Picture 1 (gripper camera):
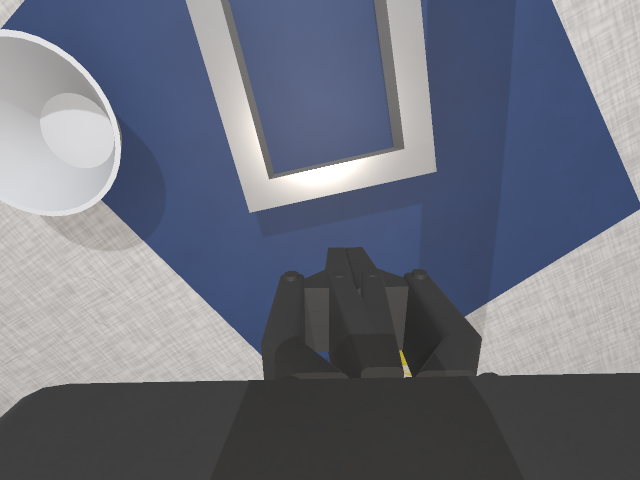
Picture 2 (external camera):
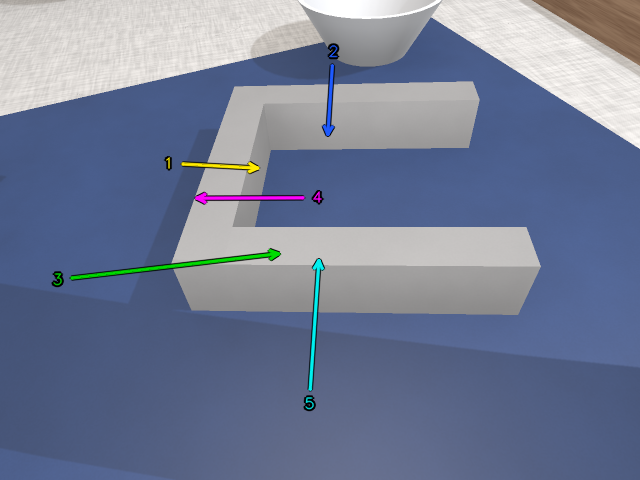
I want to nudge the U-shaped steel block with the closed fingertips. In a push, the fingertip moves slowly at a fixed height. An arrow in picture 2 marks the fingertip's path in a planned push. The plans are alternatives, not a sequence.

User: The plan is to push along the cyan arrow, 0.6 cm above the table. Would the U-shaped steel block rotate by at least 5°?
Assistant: No.

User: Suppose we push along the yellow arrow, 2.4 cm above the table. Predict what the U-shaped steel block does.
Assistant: It slides along with almost no turn.
